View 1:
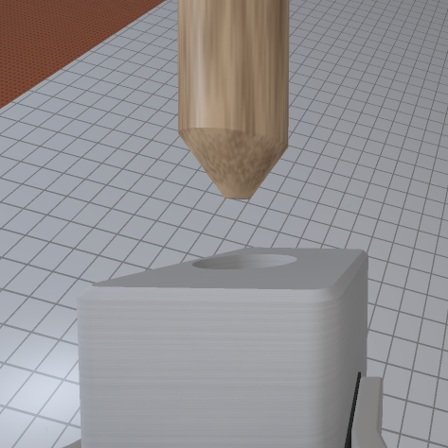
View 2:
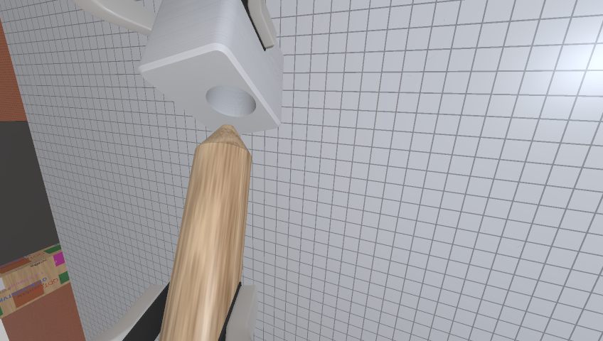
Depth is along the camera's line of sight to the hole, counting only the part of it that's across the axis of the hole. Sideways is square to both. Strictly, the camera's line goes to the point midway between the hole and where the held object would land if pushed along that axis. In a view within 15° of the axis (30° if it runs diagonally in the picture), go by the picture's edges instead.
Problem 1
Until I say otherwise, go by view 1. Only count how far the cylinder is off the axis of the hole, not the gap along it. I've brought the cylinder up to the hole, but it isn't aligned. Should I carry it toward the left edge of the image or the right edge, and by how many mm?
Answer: The right edge, 2 mm

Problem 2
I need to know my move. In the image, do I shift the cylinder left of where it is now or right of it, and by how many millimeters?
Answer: Right of it, 2 mm

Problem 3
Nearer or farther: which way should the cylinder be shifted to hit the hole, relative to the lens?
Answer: Farther

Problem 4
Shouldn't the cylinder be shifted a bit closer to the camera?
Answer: No

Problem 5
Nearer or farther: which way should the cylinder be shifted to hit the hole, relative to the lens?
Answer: Farther
